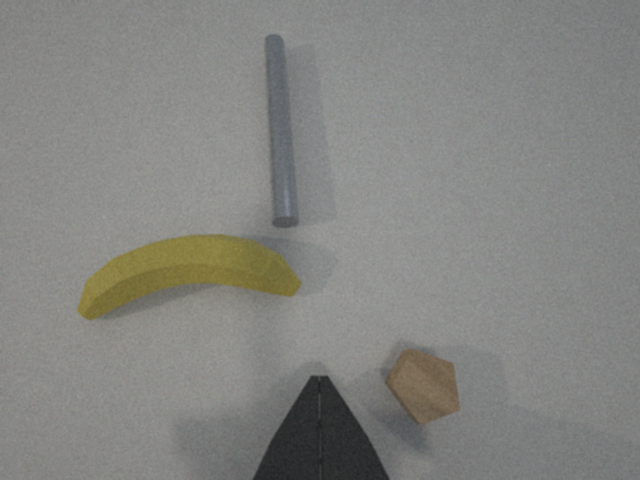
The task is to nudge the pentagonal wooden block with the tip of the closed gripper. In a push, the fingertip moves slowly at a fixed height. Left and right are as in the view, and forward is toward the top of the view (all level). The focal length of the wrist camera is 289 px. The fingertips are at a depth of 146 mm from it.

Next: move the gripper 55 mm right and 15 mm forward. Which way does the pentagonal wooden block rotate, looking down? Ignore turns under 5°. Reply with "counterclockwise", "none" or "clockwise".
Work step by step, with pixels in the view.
The push goes from [319, 383] to [423, 351].
In the view, it goes mostly right.
The center of mass is at [421, 383].
The push's line passes above the center of mass.
Pushing right, above the center of mass, turns it clockwise.
Answer: clockwise
